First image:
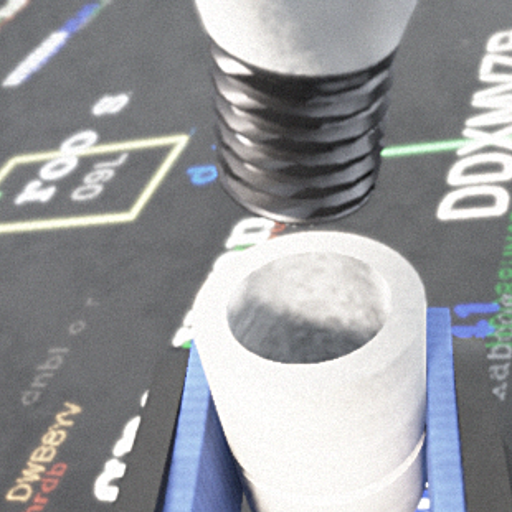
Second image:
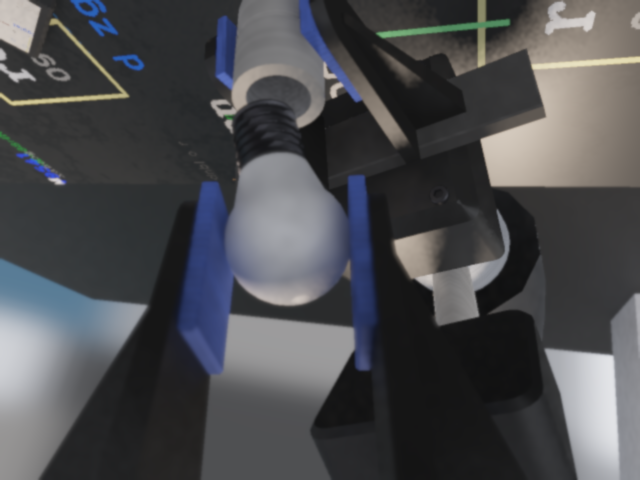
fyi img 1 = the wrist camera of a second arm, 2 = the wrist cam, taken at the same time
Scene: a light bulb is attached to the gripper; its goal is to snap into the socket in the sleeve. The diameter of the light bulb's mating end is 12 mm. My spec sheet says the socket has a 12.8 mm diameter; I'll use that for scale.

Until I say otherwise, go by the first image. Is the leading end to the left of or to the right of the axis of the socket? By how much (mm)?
Right, 0.7 mm
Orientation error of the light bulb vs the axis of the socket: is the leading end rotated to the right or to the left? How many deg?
Left, 8°
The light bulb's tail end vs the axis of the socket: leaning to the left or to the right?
Right
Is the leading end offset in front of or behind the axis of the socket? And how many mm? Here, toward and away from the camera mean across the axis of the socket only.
Behind, 4.5 mm
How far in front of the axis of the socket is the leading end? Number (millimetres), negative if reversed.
-4.5
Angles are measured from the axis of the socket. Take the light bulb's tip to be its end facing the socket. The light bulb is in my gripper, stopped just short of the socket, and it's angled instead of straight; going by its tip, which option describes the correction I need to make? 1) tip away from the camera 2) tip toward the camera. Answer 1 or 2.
2
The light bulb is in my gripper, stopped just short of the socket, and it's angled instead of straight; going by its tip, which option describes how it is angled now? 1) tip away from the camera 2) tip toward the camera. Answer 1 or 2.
1
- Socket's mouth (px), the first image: (308, 304)
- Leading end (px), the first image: (298, 174)
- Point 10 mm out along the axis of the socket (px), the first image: (291, 195)
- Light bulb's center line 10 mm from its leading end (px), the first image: (303, 46)
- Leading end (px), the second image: (263, 120)
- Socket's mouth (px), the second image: (278, 99)
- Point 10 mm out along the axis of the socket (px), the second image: (277, 140)
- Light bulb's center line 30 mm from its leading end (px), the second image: (294, 271)
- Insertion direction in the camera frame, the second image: [-0.02, -0.89, 0.45]
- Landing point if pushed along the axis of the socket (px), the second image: (265, 85)
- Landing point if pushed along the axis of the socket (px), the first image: (312, 266)
